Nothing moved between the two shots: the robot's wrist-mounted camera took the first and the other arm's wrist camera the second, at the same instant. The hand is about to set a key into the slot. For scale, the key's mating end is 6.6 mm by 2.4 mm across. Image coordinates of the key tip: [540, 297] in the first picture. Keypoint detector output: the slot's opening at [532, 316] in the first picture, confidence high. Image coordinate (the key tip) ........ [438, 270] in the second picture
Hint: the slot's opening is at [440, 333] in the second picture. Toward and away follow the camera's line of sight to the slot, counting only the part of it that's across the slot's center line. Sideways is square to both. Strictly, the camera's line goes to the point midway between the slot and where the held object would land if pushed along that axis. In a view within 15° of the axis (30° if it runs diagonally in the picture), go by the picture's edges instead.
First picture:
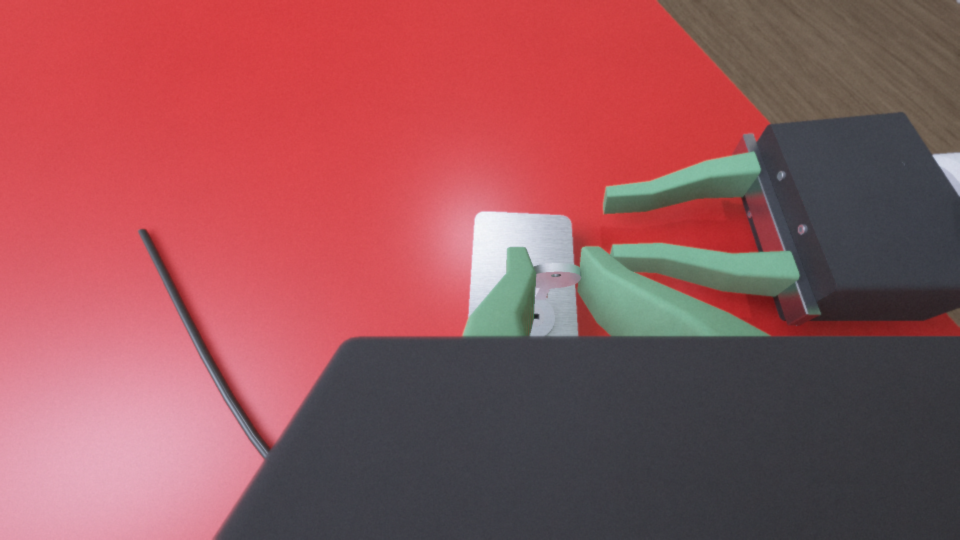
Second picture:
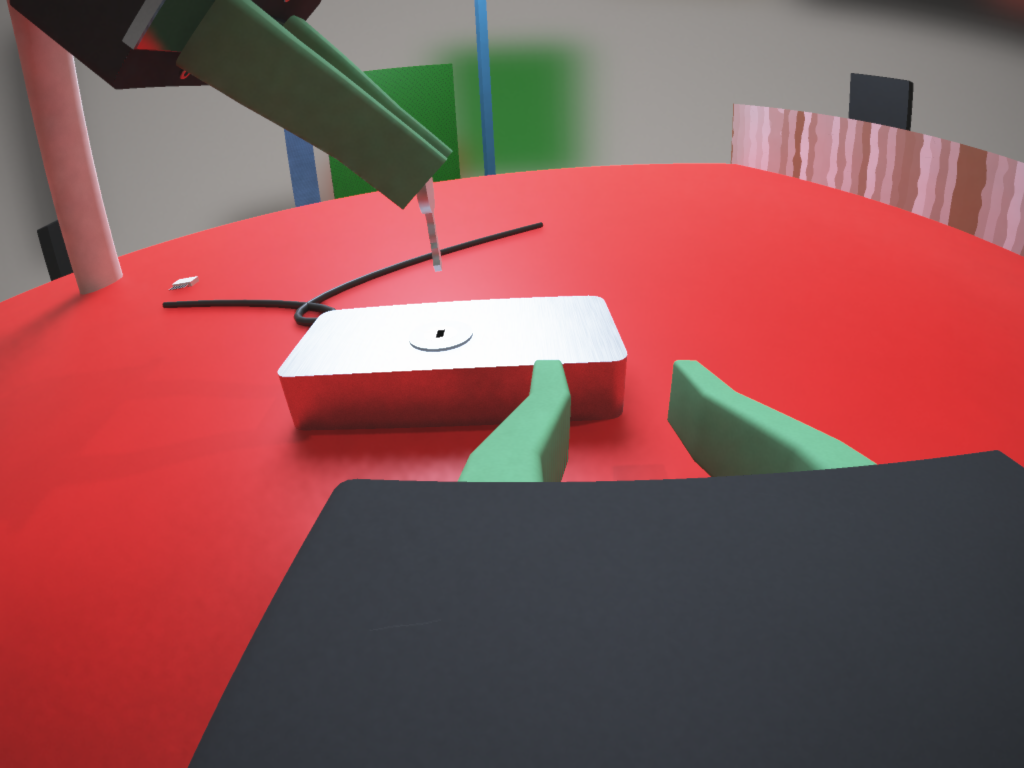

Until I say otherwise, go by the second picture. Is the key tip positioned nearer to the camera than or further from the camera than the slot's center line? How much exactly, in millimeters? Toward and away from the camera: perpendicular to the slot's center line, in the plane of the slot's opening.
0.6 mm nearer
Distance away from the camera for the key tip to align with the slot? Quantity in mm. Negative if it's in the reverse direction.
0.6
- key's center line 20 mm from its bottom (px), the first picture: [547, 285]
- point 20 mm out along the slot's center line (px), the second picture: [434, 283]
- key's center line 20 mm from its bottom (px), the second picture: [429, 216]
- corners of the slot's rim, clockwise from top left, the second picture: [437, 329], [445, 329], [443, 337], [435, 338]
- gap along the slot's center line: 24.9 mm
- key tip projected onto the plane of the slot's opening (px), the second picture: [446, 333]
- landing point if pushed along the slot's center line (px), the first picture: [533, 312]
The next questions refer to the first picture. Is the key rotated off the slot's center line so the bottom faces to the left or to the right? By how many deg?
2° left
